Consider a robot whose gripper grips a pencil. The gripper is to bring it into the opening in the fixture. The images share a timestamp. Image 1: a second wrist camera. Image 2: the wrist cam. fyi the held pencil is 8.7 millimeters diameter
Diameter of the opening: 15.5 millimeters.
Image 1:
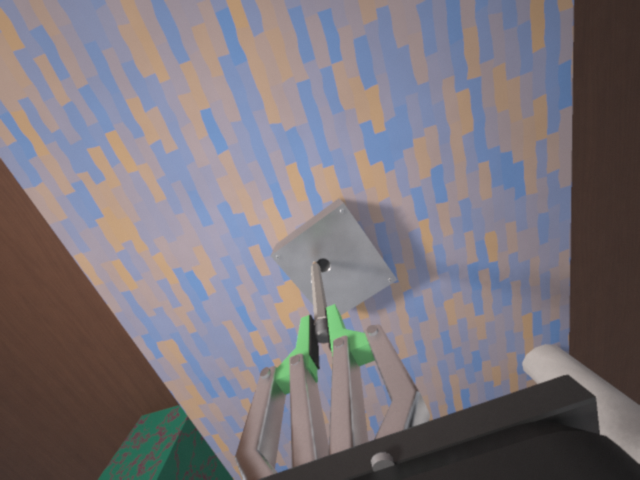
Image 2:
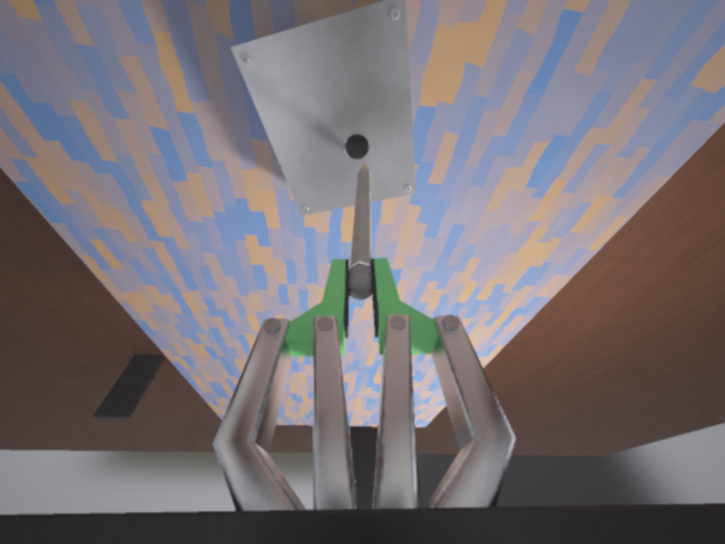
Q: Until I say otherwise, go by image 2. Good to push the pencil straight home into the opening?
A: No. Tilt the pencil's rear end 3° right, pivoting on its leading end. Move the pencil 4.7 mm left and 9.4 mm towards the camera. Then slide it straight in.

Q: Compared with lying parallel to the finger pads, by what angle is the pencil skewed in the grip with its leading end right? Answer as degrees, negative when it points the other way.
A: 3

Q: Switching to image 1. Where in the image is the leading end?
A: [314, 261]

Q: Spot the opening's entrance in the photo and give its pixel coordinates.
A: [322, 265]

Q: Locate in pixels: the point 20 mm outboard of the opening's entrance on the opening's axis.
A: [324, 274]

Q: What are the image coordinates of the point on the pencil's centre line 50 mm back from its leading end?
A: [317, 283]

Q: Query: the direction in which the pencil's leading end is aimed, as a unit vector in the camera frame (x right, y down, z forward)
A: [-0.05, -0.25, 0.97]

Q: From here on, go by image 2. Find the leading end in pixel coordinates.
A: [364, 163]

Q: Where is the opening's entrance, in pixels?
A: [356, 147]

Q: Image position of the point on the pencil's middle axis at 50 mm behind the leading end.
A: [363, 202]

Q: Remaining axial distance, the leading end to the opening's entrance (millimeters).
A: 2.3 mm

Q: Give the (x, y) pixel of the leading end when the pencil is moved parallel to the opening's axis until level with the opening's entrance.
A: [364, 161]

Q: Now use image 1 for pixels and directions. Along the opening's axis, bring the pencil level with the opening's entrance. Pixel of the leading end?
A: [314, 260]

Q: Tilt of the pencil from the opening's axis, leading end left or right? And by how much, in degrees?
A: Left, 2°
